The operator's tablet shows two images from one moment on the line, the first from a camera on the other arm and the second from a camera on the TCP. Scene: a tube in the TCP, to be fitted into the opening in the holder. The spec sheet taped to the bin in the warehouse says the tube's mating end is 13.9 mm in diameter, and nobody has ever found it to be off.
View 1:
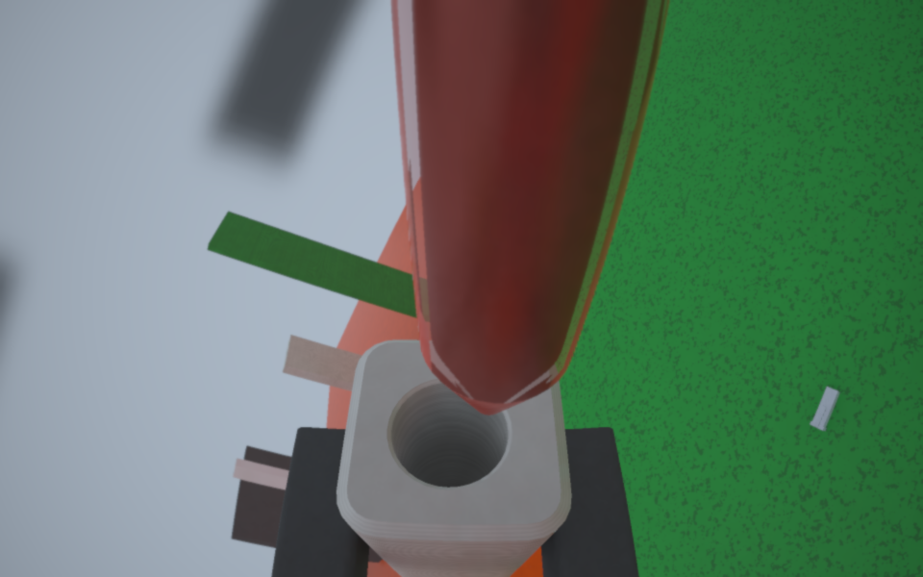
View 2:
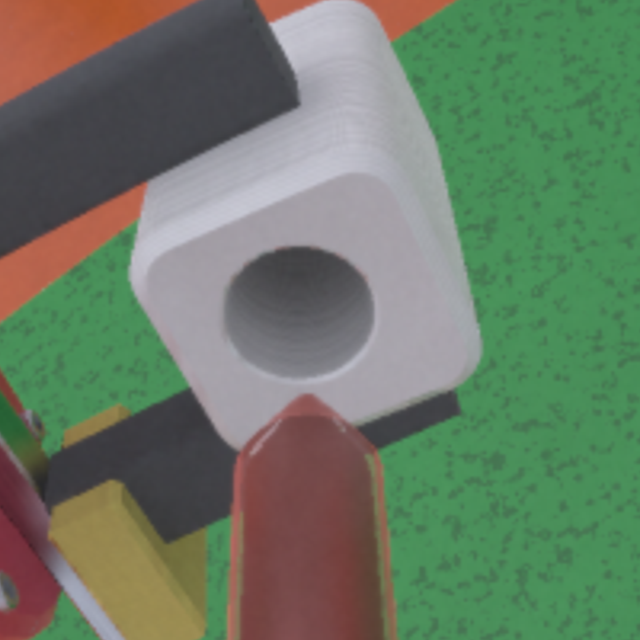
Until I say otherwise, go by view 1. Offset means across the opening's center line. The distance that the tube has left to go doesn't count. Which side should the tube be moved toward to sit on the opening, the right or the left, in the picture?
left
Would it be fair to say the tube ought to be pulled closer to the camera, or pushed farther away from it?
pushed
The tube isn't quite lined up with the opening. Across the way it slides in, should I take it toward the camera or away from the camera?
away
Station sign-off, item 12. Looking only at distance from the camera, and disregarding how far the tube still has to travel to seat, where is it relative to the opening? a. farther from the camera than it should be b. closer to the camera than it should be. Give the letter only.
b
